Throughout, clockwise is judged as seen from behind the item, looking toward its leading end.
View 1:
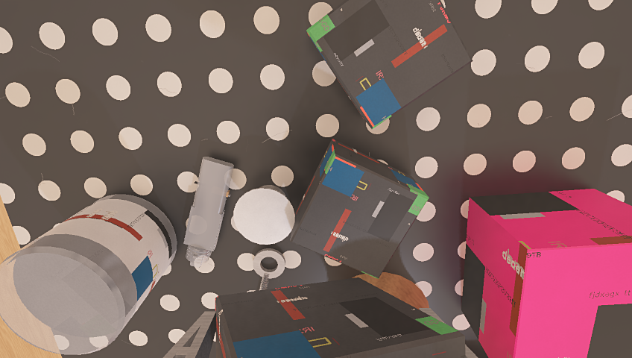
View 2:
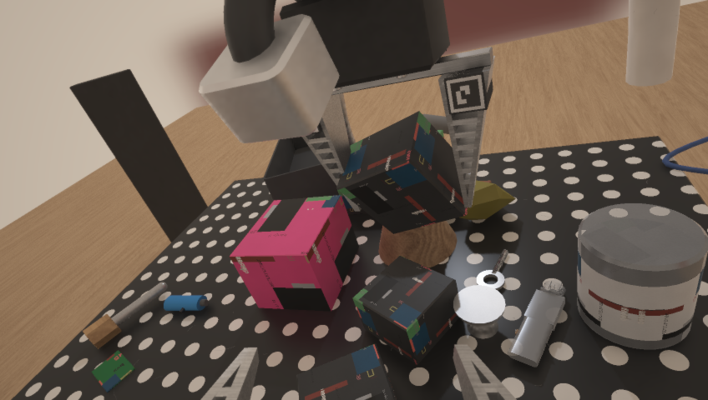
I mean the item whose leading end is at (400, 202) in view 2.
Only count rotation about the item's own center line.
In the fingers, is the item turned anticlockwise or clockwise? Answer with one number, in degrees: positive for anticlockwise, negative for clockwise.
-21
